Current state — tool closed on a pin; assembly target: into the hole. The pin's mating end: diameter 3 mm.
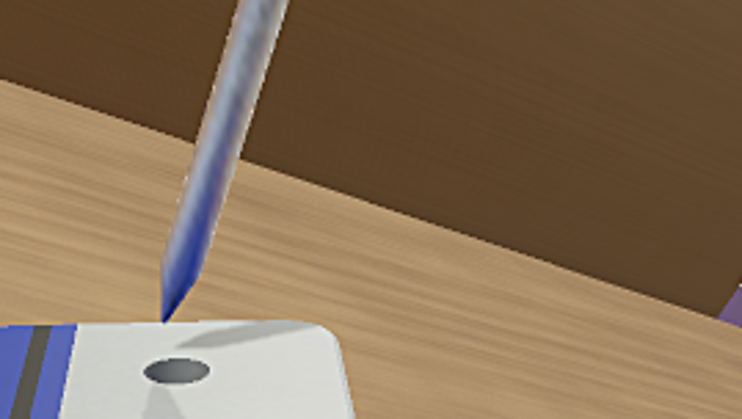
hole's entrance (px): (176, 371)
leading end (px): (163, 321)
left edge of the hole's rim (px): (143, 372)
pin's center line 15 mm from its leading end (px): (223, 128)
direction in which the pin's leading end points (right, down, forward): [-0.26, 0.87, 0.41]
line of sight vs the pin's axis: 61.8 deg
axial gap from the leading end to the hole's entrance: 2.4 mm
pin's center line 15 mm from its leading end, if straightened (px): (156, 111)
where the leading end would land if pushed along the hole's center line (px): (164, 354)

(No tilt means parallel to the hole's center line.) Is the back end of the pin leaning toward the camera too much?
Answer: Yes

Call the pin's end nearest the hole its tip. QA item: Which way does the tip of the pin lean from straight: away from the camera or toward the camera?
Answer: The tip leans 8.2° away from the camera.

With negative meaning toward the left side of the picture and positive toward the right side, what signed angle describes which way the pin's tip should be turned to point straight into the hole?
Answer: +16.9°

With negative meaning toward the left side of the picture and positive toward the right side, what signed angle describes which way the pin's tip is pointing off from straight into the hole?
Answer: -16.9°

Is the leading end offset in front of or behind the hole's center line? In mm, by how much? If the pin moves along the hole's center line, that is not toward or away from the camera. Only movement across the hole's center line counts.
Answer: behind, 3.1 mm

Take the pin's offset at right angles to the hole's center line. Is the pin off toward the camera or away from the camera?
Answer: away from the camera
